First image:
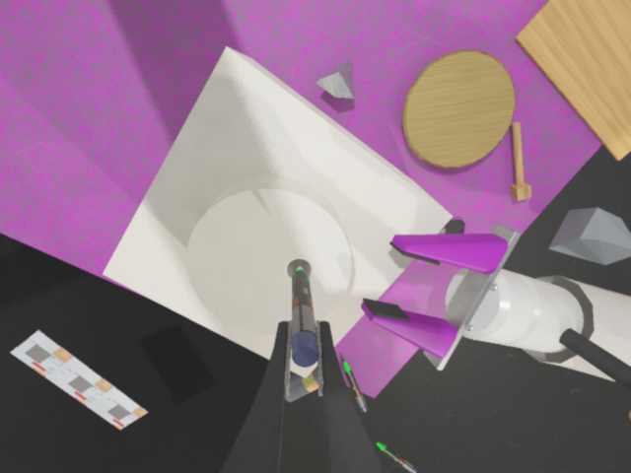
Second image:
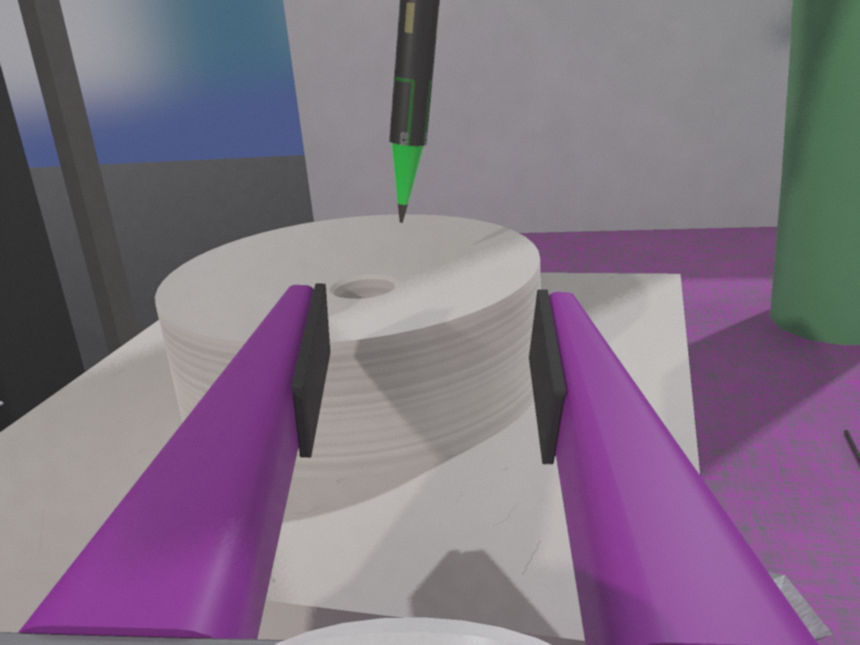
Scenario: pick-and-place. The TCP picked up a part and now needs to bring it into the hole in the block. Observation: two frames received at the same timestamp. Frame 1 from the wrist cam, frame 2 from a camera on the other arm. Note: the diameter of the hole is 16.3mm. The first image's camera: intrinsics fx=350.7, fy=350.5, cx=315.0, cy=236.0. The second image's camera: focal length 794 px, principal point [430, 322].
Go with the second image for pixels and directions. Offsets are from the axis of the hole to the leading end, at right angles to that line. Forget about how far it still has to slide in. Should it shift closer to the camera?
Yes
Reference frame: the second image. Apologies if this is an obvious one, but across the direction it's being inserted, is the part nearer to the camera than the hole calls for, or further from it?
further
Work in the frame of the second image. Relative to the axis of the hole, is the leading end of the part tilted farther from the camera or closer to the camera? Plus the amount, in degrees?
Closer, 1°
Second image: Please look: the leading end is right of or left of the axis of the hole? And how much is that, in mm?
Right, 11.4 mm
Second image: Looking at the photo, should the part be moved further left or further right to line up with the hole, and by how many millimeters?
Further left, 11.4 mm
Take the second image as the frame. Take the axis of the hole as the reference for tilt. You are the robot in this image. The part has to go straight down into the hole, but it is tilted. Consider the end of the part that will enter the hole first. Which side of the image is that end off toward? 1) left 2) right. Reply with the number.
1
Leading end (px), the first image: [299, 266]
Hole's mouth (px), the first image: [298, 270]
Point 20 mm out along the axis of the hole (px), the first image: [298, 286]
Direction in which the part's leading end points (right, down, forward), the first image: [-0.06, -0.24, 0.97]
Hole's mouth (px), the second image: [364, 286]
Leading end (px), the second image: [401, 222]
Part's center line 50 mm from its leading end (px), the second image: [418, 17]
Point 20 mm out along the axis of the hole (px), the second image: [355, 212]
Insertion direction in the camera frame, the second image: [0.08, 0.92, 0.39]
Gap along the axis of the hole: 15.4 mm
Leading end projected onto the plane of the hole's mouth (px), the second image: [406, 278]
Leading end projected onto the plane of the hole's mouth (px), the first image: [299, 254]
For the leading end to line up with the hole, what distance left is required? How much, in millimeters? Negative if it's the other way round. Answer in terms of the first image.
0.4
